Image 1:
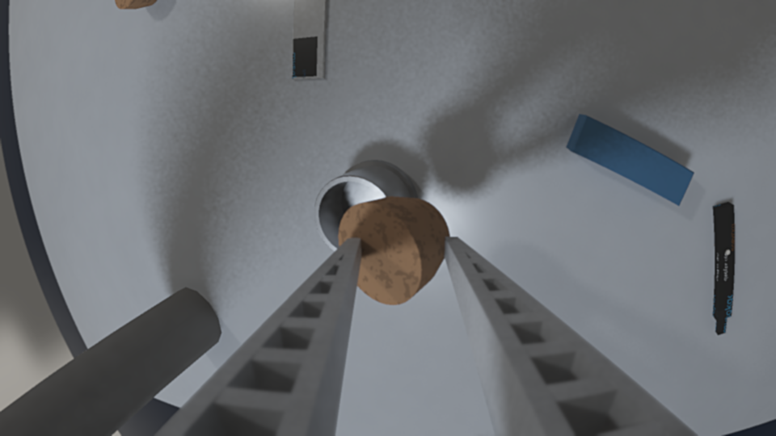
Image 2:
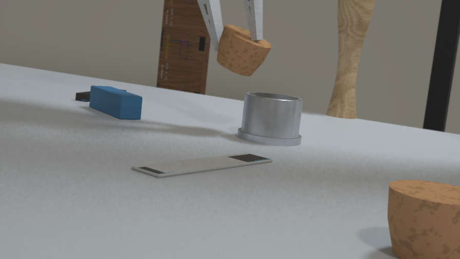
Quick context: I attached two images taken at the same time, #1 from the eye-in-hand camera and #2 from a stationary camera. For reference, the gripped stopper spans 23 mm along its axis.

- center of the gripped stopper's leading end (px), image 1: (419, 232)
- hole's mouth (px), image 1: (352, 219)
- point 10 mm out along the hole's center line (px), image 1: (342, 227)
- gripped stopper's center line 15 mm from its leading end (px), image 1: (392, 247)
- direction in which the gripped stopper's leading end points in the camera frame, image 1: [0.64, -0.28, 0.72]
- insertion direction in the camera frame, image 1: [0.32, -0.30, 0.90]
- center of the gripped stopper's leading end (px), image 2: (234, 67)
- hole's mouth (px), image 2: (273, 96)
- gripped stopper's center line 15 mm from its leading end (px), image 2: (243, 46)
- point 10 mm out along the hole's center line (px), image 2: (275, 80)
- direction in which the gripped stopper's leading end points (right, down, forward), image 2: [-0.40, 0.86, 0.32]
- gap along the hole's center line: 14.3 mm
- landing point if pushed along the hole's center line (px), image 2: (231, 89)
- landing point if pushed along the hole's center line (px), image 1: (428, 220)

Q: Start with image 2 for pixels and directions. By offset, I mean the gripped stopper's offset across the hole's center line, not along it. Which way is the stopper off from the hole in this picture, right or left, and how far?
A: Left, 27.6 mm

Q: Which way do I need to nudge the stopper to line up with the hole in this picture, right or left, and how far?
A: Right, 27.6 mm

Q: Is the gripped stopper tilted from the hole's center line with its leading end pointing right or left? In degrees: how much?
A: 18° left

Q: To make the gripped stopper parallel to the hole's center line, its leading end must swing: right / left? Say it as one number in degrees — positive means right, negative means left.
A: 18

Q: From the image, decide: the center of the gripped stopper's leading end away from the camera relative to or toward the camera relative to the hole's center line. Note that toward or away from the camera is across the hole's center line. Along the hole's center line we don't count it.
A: away

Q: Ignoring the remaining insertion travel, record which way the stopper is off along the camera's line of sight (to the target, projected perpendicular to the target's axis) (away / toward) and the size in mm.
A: Away, 16.1 mm

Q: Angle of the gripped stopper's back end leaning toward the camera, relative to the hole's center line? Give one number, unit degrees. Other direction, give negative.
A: 11

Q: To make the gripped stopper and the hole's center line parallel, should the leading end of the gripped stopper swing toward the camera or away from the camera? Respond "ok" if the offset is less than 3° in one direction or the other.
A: toward
